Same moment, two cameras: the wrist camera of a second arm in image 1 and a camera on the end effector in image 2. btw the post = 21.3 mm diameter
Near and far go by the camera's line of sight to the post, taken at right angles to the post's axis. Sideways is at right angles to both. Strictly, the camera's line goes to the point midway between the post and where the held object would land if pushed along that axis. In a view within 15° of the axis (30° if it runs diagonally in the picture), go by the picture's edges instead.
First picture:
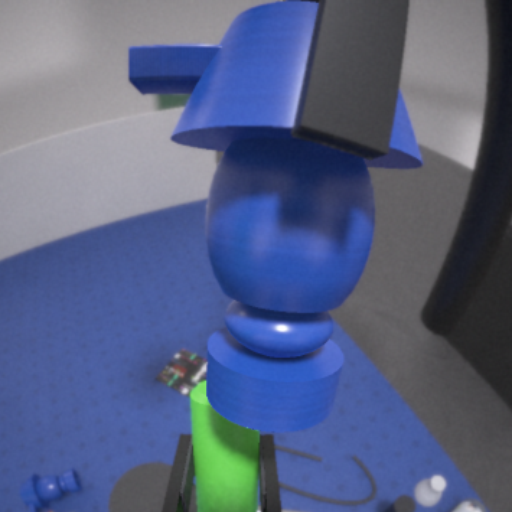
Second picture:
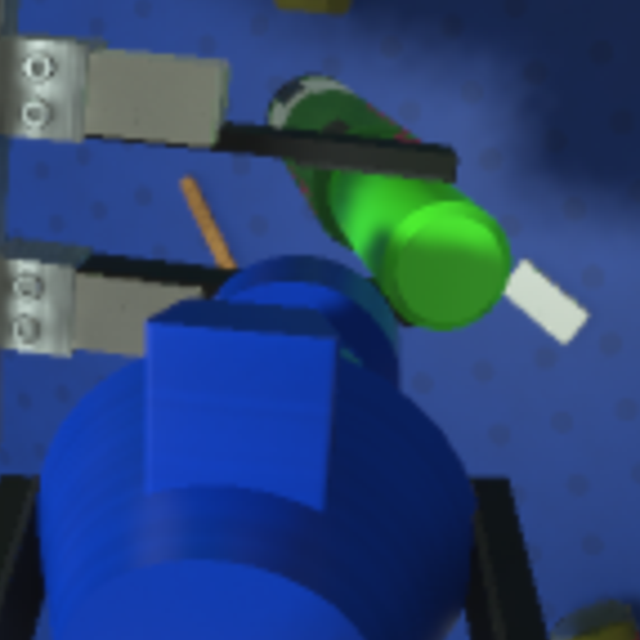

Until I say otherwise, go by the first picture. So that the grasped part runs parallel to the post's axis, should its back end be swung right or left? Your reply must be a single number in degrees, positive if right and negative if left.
-4.2
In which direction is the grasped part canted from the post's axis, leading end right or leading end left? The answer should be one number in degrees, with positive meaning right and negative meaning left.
-4.2
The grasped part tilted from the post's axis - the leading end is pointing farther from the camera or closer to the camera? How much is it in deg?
Farther, 11.7 degrees
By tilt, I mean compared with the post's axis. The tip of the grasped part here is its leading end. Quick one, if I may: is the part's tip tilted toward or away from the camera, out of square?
Away
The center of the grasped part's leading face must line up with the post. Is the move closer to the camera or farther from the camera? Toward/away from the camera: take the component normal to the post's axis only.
Farther
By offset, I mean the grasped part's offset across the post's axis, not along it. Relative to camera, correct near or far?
Far
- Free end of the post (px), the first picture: (224, 386)
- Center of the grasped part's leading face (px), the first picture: (270, 393)
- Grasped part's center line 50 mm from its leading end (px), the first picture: (294, 169)
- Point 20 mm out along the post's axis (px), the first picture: (224, 321)
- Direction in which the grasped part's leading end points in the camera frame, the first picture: [-0.07, 0.90, 0.42]
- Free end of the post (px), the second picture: (450, 270)
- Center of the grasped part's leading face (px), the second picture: (300, 349)
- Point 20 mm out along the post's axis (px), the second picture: (485, 309)
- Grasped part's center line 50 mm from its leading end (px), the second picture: (258, 524)
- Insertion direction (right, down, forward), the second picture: [-0.12, -0.21, 0.97]
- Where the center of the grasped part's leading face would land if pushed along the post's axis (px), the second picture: (295, 335)
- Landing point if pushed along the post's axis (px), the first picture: (269, 419)
